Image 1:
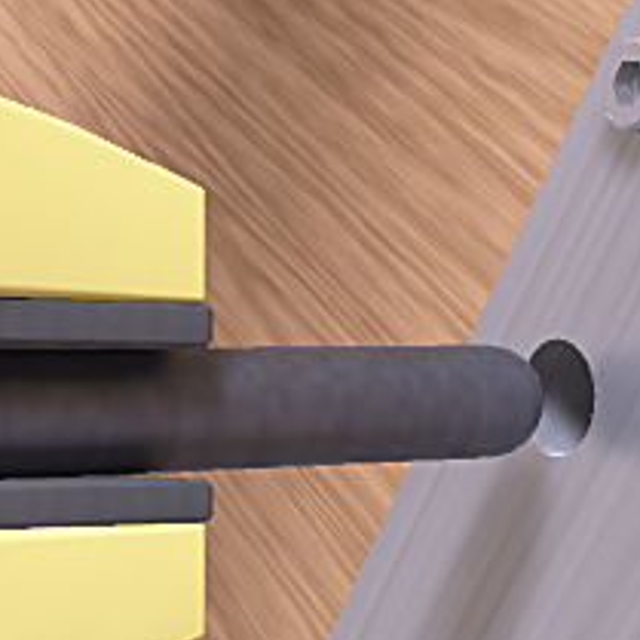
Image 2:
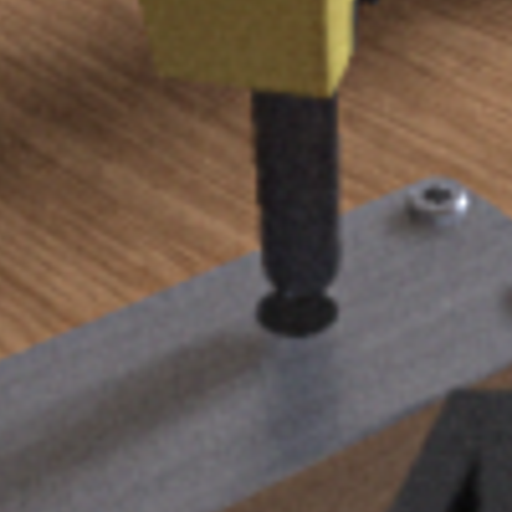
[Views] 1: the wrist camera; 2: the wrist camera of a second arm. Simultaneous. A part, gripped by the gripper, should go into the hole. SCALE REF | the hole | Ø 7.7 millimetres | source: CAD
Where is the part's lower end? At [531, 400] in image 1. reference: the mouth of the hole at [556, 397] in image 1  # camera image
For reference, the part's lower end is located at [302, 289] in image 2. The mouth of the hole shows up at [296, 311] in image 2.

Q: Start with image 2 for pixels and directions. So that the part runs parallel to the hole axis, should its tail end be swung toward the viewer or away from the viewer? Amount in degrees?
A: Away, 1 degree
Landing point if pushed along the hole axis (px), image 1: [563, 400]
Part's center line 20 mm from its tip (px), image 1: [259, 407]
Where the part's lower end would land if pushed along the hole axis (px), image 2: [302, 313]
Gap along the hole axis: 3 mm
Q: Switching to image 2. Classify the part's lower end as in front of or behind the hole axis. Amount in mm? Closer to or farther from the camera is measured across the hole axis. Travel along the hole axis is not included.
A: 0 mm
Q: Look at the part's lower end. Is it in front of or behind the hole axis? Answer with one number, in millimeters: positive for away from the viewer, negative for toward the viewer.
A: 0
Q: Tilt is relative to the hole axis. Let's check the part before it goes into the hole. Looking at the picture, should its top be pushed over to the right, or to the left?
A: Right
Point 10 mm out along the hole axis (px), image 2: [295, 217]
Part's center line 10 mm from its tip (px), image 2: [298, 194]
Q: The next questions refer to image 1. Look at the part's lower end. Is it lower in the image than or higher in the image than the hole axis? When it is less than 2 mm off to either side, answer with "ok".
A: ok
